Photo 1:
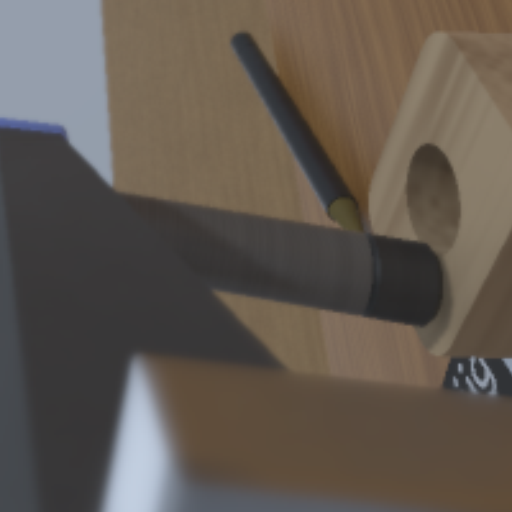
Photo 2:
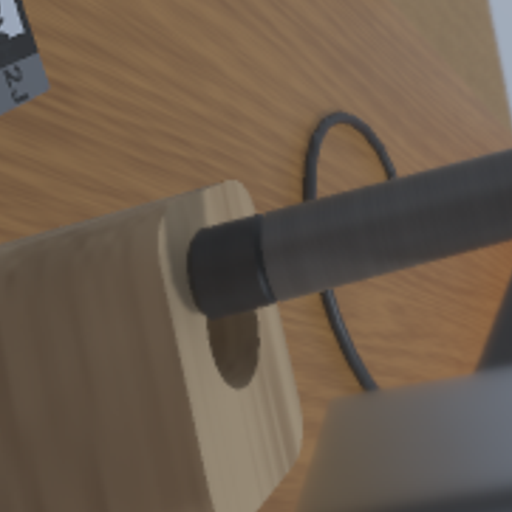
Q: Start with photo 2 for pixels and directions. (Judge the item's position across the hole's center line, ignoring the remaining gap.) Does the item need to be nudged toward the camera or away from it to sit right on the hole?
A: Away from it
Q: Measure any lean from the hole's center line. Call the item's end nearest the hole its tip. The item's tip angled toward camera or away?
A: toward
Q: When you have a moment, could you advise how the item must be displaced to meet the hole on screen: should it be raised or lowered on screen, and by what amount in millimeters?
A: Lowered, 7.4 mm
